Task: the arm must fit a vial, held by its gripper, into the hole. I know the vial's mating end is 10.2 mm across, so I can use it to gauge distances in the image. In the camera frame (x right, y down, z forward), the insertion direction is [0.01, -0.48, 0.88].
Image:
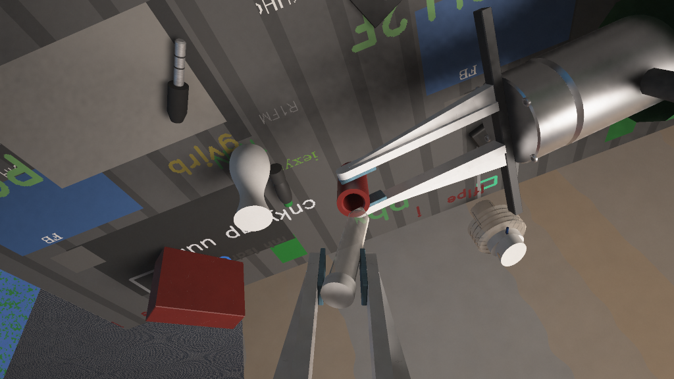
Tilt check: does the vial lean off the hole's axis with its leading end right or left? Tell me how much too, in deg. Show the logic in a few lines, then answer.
Leading end at (361, 209)
50 mm back along its center line: (342, 276)
If it were straight, that would be at (366, 278)
The difference has a component of 23.9 px left
At about 2.65 px/mm, that's 23.9 / 2.65 = 9.0 mm
Its rear end leans asin(9.0 / 50) = 10° that way, so its leading end points right
So: 10° right
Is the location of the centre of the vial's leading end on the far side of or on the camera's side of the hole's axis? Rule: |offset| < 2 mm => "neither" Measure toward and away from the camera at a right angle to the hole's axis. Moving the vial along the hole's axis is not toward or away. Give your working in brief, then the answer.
Leading end at (361, 209), hole at (353, 203)
Gap along the axis ≈ 16.9 mm
Pushed straight in, it lands at (359, 192)
Its miss has a component of 10.1 px towards the camera
Scale that way ≈ 1.59 px/mm
Offset = 10.1 / 1.59 = 6.4 mm
So: camera's side
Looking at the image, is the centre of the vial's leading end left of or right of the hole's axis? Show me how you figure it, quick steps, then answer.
Leading end at (361, 209), hole at (353, 203)
Gap along the axis ≈ 16.9 mm
Pushed straight in, it lands at (359, 192)
Its miss has a component of 7.1 px right
Scale that way ≈ 1.83 px/mm
Offset = 7.1 / 1.83 = 3.9 mm
So: right
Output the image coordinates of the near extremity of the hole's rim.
(352, 194)
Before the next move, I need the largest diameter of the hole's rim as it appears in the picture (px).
21
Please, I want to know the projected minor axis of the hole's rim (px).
18
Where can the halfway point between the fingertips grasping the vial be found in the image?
(342, 257)
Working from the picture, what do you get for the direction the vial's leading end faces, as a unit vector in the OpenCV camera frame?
[0.19, -0.46, 0.87]
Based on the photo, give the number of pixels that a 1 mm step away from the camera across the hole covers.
1.6
